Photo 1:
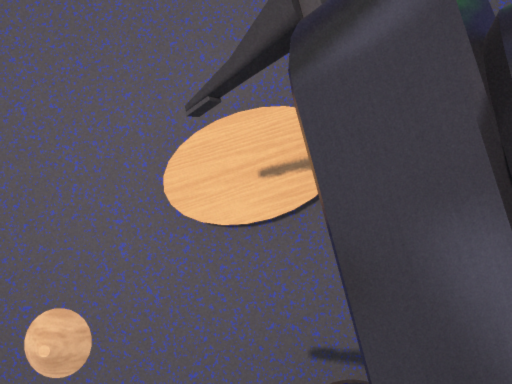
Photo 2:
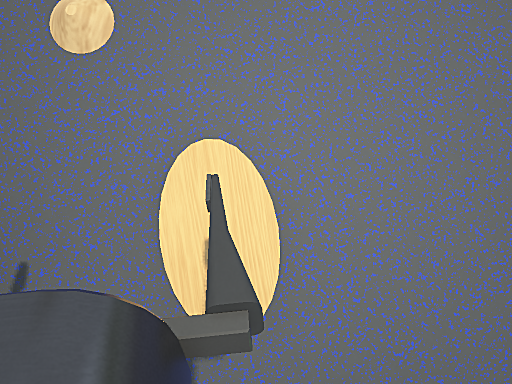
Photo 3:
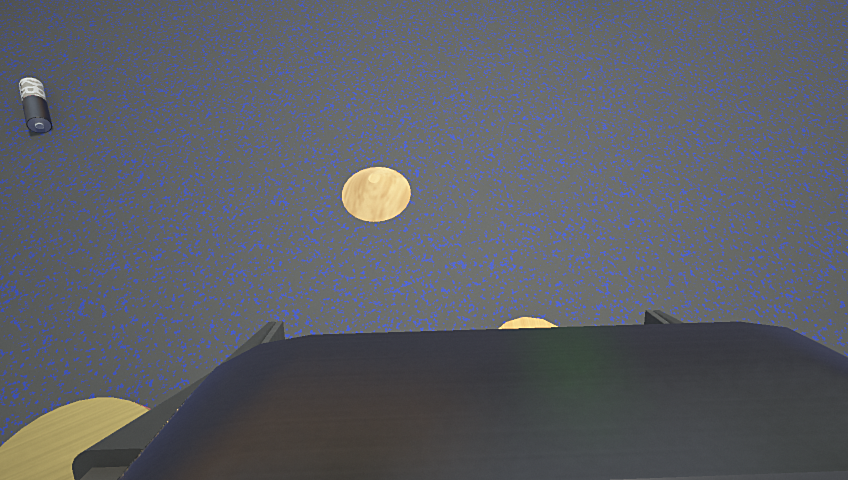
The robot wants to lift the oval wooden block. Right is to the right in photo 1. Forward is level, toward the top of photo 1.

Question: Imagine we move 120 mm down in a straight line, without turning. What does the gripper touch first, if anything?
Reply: The oval wooden block
